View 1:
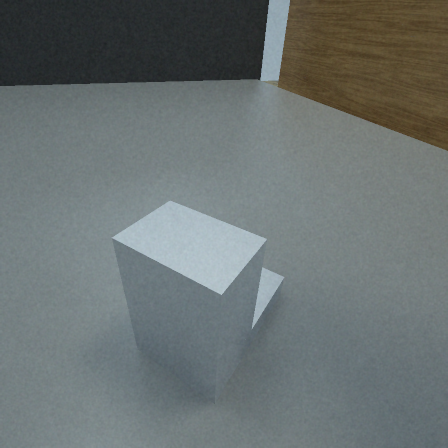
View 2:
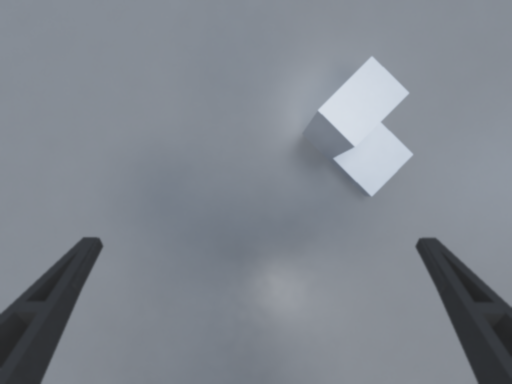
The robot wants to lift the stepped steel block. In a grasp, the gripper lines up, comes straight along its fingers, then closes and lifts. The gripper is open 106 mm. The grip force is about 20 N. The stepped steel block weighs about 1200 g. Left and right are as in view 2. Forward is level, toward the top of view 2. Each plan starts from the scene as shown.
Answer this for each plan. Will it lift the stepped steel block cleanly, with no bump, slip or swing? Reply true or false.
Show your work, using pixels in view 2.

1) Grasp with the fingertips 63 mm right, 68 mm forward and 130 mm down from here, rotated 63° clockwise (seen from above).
Open fingertips: [310, 63] and [375, 188]
Their height above the table: 36 mm
Way in: clear.
The fingers overlap it by 37 mm from their tips.
Width at the pads: 38 mm
Once gripped, the pads press on it about 10° from head-on.
Weight: about 1200 g
Center of mass: [352, 126]
That's more twist than the pads can resist.
Answer: false

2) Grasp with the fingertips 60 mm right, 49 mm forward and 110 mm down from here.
Open fingertips: [268, 147] and [423, 146]
Their height above the table: 56 mm
Way in: clear.
The fingers overlap it by 5 mm from their tips.
They meet a corner or a slope.
That's too steep for friction to hold.
Answer: false

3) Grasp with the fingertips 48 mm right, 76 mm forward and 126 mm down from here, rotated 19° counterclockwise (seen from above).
Open fingertips: [255, 137] and [391, 91]
Their height above the table: 40 mm
Way in: clear.
The fingers overlap it by 47 mm from their tips.
Width at the pads: 57 mm
Once gripped, the pads press on it head-on.
Weight: about 1200 g
Center of mass: [352, 126]
The pads can hold that.
Answer: true
